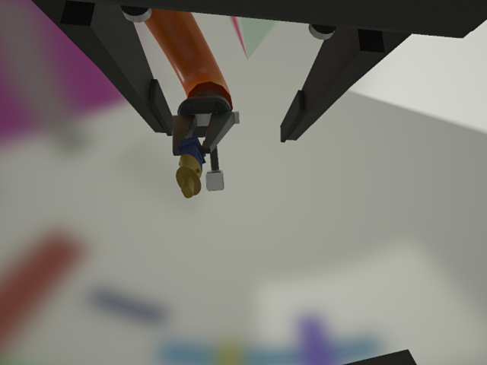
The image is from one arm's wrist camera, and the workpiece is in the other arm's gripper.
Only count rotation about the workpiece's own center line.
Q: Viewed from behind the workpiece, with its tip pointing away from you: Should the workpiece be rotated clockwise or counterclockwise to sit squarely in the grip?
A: counterclockwise
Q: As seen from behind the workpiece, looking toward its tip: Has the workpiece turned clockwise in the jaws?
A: yes
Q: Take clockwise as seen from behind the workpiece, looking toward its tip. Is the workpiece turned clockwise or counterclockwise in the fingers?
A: clockwise
